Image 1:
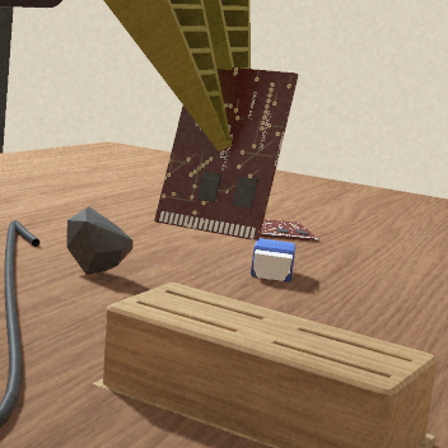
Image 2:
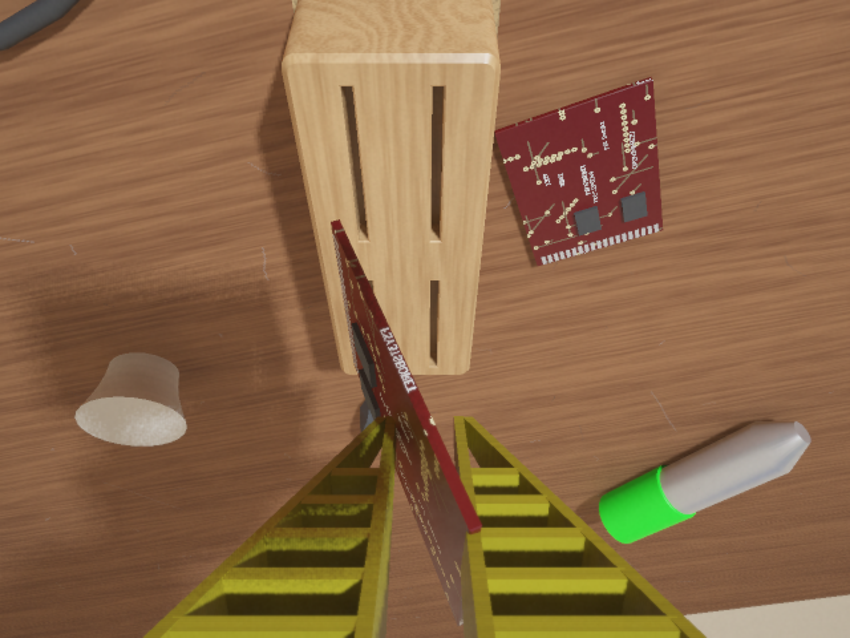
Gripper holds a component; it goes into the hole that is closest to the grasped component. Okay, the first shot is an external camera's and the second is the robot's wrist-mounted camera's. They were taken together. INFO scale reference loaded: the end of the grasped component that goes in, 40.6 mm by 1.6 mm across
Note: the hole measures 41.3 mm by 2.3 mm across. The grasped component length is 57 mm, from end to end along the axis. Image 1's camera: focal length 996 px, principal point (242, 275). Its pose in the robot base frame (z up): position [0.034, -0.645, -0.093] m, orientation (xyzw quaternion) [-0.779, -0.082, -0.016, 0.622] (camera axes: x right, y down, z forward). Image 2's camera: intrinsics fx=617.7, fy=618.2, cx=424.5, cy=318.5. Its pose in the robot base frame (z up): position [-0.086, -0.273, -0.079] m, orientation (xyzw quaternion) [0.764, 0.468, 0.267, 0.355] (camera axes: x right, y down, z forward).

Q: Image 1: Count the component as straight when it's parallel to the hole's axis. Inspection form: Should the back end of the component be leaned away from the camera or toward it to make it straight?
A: The back end should be leaned 19.8° toward the camera.
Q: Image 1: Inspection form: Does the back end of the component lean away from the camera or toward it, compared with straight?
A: The back end leans 19.8° away from the camera.
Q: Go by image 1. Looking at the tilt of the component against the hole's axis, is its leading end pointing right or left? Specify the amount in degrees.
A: 9.2 degrees left
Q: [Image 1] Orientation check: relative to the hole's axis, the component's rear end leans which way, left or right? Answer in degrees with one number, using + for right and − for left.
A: 9.2
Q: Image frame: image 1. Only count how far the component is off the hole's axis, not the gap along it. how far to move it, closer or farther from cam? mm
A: farther, 2.7 mm
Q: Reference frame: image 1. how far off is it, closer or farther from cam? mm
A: closer, 2.7 mm
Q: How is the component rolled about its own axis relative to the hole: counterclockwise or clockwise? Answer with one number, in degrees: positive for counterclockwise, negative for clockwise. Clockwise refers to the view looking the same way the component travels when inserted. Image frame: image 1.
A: 0.0
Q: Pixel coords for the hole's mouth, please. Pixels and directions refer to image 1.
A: (185, 315)
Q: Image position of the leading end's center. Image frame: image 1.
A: (204, 231)
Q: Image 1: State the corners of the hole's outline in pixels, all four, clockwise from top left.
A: (135, 302), (139, 300), (238, 329), (234, 331)
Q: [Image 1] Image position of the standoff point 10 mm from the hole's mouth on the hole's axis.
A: (187, 288)
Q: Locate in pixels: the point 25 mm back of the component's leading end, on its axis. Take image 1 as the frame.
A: (222, 159)
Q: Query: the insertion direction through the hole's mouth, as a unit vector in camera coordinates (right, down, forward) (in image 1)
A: [-0.09, 0.95, 0.29]
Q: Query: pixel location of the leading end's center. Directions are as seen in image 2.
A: (347, 300)
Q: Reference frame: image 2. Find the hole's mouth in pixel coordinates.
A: (355, 174)
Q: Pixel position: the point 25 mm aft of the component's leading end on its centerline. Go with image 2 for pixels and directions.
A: (391, 403)
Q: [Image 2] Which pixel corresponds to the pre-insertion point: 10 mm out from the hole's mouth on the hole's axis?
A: (352, 205)
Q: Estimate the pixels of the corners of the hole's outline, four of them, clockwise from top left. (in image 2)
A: (340, 87), (352, 87), (368, 241), (358, 241)
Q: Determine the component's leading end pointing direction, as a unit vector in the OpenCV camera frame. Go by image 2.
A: [-0.37, -0.71, 0.60]
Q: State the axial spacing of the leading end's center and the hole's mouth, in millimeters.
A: 31.3
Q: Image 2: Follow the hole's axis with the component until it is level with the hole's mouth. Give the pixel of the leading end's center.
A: (358, 191)
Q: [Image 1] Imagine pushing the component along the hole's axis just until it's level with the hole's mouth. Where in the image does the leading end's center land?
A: (197, 319)
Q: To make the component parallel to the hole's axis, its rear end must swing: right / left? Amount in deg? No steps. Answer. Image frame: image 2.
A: 20.9 degrees left
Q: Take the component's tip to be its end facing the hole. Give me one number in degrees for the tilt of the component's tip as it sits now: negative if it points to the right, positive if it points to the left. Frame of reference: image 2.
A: +20.9°
